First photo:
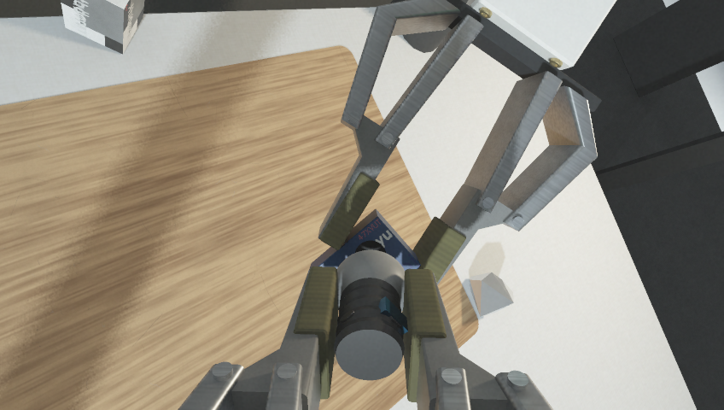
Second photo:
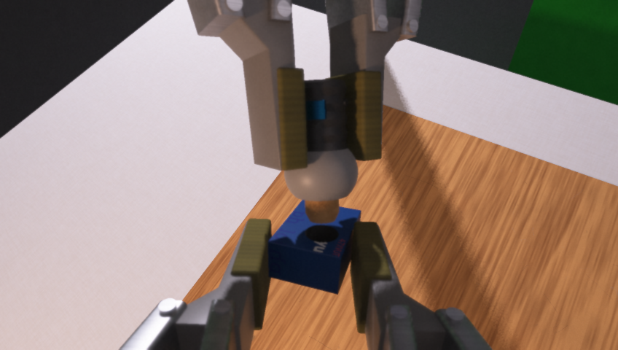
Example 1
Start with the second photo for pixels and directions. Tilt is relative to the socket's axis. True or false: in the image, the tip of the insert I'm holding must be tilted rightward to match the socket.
False
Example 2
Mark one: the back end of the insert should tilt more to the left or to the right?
right
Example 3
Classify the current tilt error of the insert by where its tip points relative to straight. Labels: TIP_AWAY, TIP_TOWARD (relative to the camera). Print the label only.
TIP_TOWARD
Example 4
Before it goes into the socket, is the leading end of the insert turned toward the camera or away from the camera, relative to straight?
toward
